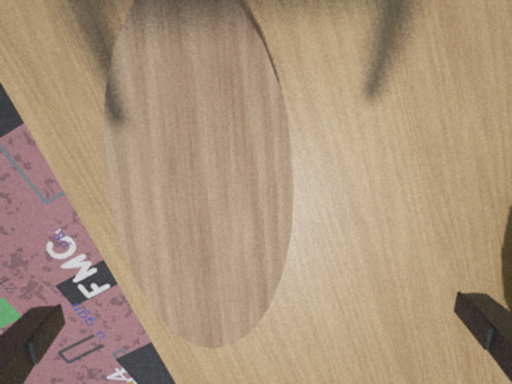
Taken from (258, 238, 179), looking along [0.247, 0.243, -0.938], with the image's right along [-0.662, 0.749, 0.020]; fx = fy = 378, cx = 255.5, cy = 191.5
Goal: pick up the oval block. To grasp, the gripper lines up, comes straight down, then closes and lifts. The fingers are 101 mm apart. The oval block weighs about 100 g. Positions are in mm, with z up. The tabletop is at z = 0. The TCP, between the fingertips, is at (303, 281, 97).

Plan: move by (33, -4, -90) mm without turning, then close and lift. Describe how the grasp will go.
It's held firmly, and lifts cleanly.

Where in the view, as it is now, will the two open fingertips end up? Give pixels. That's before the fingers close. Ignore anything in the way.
(103, 234) and (305, 228)

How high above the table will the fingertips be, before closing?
8 mm
